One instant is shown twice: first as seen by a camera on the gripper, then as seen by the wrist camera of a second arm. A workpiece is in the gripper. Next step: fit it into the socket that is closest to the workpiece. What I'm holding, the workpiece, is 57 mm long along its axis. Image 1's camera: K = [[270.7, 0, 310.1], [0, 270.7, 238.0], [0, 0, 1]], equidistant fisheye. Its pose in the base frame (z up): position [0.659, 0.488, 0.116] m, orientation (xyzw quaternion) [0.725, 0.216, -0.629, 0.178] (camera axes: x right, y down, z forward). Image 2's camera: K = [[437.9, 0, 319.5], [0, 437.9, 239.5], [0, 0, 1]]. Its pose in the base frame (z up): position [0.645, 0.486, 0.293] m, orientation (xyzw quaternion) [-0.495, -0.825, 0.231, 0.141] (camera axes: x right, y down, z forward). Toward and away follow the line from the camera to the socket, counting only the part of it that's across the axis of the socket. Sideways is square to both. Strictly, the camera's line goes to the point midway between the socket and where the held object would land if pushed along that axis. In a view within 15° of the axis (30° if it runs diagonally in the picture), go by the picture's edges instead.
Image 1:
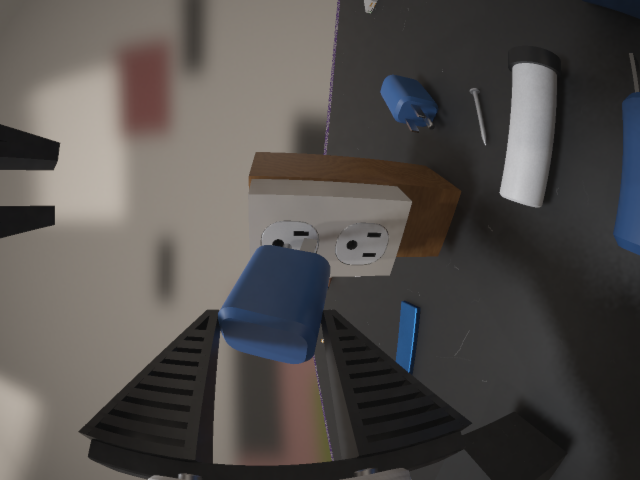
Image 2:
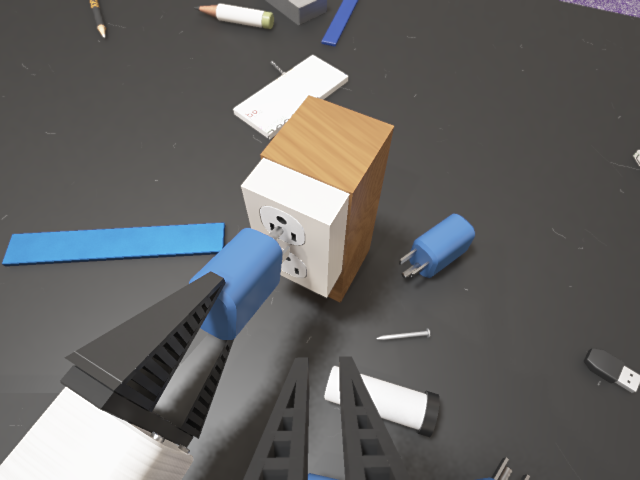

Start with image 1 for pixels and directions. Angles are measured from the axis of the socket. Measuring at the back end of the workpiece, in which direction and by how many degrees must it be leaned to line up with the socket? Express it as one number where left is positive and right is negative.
-17°
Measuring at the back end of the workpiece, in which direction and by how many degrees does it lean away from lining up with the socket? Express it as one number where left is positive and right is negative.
+17°
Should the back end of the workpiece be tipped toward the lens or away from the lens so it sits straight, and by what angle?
Away from the lens, 3°
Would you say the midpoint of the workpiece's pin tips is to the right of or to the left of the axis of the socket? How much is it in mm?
4.3 mm right
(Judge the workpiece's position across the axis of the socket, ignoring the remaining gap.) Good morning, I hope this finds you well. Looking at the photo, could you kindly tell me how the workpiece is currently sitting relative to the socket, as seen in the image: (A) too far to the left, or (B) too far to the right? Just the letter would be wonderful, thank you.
B
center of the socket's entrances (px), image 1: (290, 244)
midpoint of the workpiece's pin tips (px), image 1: (299, 249)
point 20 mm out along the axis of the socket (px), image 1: (292, 269)
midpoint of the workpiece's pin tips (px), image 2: (279, 237)
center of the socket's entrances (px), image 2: (282, 226)
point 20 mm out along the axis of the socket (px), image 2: (261, 257)
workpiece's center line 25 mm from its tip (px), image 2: (251, 267)
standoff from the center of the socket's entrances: 4.2 mm
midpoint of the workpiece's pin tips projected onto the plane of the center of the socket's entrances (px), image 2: (283, 231)
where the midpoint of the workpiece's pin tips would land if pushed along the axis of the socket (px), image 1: (298, 244)
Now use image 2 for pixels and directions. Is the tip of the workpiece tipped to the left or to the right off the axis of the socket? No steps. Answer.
right
